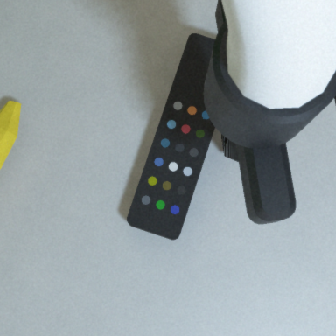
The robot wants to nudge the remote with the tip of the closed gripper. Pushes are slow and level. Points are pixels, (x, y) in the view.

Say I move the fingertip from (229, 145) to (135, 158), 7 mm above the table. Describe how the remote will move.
It slides, and turns clockwise by about 20° (seen from above).
